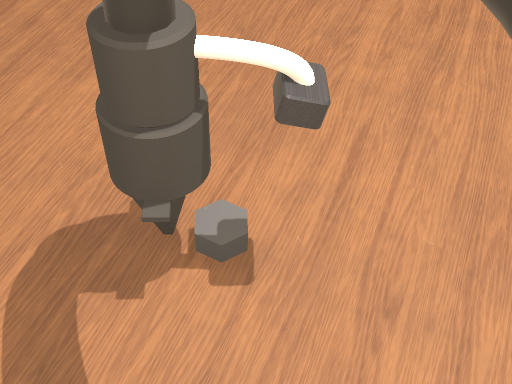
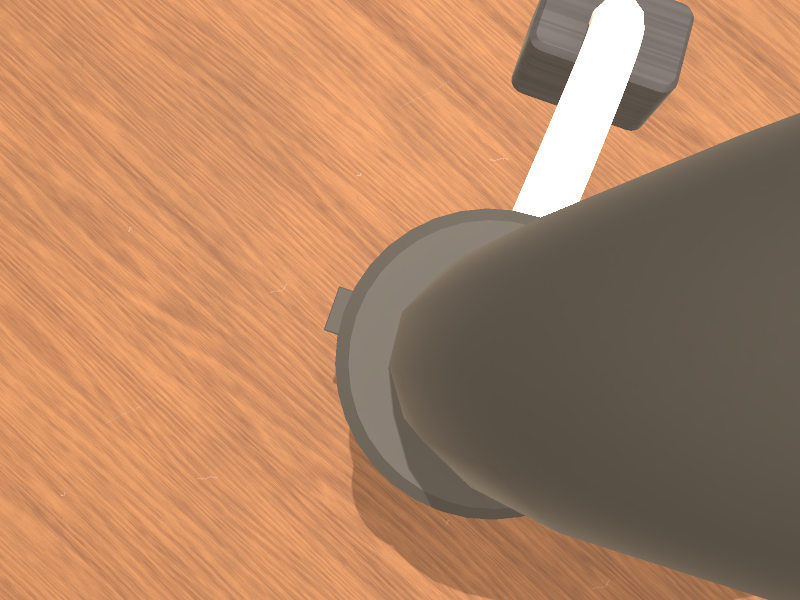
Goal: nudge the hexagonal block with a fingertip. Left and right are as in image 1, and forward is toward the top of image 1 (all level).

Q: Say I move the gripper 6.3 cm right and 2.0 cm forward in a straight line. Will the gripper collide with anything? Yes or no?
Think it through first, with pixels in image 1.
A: Path of the gripper's tip: [168, 228] to [245, 211]
Height above the table: 1.4 cm to 1.4 cm
After 1.8 cm, a finger hits the hexagonal block at [195, 216].
Answer: Yes
